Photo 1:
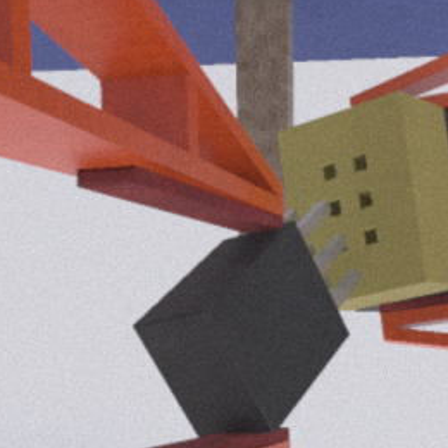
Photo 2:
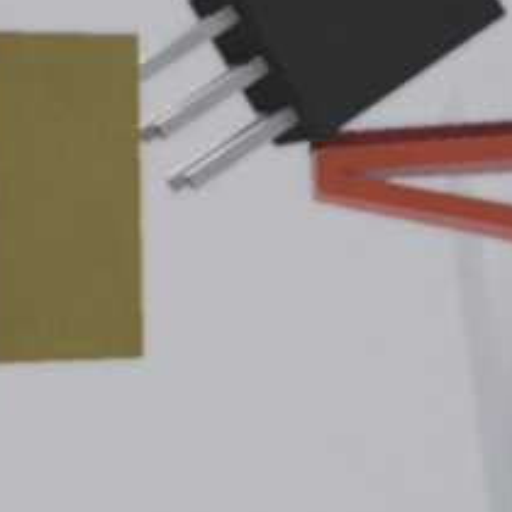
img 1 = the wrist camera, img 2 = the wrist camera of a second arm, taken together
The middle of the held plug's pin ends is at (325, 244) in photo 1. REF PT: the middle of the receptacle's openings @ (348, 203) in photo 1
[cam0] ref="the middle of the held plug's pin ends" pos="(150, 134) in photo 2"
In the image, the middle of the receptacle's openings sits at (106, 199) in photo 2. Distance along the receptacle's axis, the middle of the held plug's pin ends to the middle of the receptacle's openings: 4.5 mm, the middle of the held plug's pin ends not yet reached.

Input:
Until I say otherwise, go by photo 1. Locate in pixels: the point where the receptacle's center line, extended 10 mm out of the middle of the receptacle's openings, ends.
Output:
(305, 195)
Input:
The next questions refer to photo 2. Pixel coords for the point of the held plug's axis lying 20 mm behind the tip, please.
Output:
(328, 16)
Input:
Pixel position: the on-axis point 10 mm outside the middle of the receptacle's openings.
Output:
(217, 198)
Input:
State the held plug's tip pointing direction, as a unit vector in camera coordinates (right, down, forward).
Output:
[-0.81, 0.55, -0.22]
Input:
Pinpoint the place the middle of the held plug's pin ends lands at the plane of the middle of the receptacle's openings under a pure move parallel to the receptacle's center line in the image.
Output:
(99, 134)
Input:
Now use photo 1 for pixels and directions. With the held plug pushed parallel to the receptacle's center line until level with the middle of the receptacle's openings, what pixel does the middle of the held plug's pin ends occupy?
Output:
(344, 247)
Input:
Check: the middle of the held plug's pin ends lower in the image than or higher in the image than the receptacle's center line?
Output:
lower
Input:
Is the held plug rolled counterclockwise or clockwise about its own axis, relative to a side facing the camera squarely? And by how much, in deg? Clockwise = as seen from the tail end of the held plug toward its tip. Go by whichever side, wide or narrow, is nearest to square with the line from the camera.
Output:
clockwise, 28°
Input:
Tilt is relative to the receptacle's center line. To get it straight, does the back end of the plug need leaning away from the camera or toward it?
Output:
Away from the camera
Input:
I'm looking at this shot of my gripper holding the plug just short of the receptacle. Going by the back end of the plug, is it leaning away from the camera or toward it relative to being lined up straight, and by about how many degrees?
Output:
Toward the camera, 12°
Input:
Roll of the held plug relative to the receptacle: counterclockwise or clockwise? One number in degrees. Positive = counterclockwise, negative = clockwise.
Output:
0
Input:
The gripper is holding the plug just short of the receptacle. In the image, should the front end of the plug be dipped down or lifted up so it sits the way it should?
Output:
down
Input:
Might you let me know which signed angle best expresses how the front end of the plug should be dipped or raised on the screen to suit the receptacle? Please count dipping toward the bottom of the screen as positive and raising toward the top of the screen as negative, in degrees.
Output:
+30°
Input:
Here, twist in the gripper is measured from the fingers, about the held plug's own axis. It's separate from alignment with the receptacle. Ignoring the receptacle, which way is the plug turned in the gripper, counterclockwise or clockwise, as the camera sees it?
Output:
It's turned counterclockwise in the gripper.
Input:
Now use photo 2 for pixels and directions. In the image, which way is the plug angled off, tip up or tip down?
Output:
Tip down
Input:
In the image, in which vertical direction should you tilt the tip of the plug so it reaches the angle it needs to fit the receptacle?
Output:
Up
